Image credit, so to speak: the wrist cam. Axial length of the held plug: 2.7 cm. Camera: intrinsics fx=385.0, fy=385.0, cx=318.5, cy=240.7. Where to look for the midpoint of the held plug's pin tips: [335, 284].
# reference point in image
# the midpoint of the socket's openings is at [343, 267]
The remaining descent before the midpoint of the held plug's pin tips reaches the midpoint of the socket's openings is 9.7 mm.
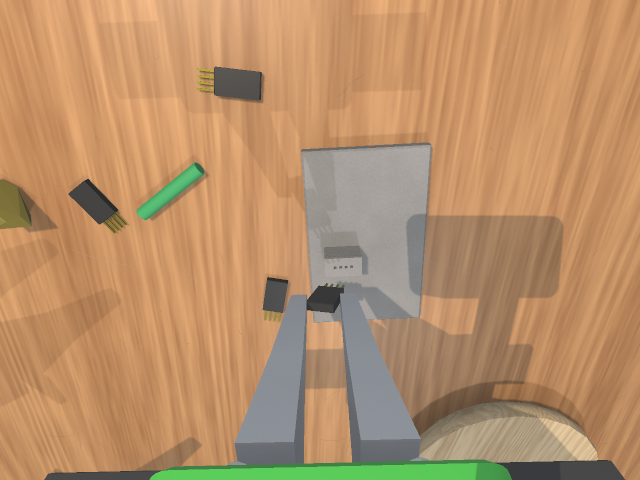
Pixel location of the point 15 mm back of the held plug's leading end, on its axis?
[327, 296]
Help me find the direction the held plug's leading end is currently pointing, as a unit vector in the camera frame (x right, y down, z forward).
[0.27, -0.22, 0.94]
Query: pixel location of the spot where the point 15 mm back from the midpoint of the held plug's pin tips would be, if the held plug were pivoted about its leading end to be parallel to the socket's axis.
[336, 303]
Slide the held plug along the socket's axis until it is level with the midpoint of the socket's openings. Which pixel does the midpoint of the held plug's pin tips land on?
[334, 274]
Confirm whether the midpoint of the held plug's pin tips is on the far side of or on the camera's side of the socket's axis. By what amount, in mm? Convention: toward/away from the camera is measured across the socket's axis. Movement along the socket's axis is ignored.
3 mm to the far side
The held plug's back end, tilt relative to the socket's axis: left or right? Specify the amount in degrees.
14° left
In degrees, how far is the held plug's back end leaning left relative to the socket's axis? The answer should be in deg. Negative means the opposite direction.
14
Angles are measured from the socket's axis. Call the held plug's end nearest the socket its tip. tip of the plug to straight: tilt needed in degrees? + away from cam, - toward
-13°
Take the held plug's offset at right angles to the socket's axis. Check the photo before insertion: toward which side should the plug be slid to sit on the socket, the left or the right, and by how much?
The right, 5 mm
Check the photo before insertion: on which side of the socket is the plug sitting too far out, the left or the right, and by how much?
The left, 5 mm
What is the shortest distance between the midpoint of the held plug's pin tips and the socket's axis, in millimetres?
5
